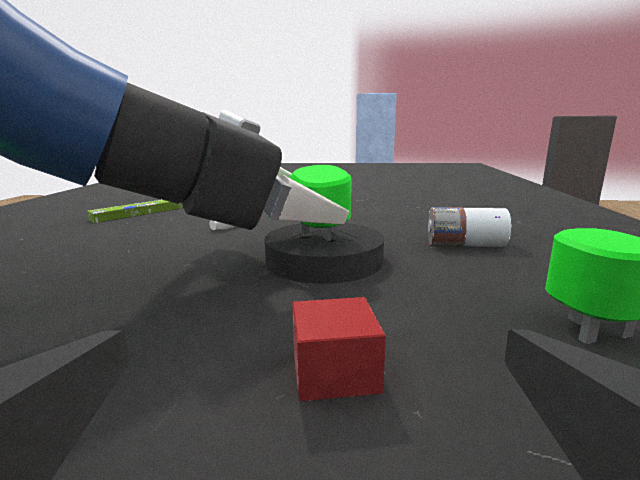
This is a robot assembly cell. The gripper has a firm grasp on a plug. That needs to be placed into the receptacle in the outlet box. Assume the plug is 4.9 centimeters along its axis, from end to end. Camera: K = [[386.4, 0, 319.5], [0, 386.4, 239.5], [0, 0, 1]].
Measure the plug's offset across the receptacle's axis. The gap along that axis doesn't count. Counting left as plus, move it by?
-1 mm
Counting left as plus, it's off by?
1 mm
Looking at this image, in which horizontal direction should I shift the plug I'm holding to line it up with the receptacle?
To the right.
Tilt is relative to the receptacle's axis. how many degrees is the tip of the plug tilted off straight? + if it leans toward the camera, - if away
-10°
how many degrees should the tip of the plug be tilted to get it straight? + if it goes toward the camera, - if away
+10°
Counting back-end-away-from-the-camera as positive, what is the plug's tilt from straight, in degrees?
-10 degrees
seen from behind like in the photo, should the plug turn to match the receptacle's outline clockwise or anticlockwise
anticlockwise
